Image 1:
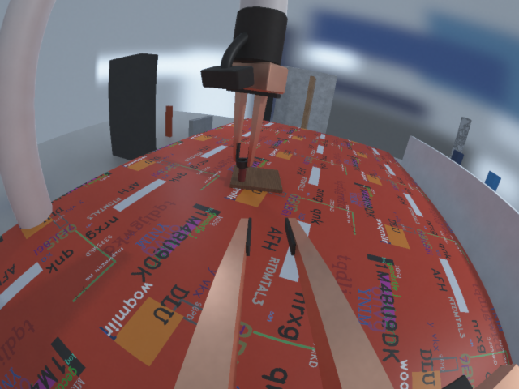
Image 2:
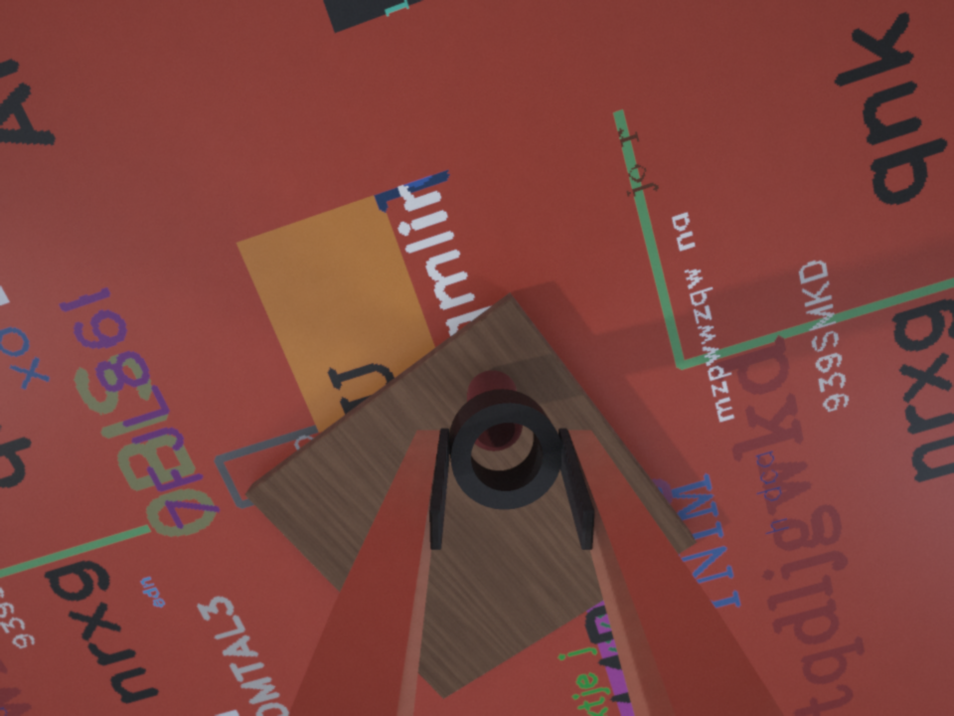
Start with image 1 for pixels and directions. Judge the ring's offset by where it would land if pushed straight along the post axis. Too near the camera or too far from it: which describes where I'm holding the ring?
Too far from it.
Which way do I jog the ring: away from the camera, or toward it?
toward
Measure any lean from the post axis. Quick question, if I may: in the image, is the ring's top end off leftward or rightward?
It is off 7° leftward.
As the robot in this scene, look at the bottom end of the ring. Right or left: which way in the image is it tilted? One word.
right
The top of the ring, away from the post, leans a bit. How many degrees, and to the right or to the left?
7° to the left
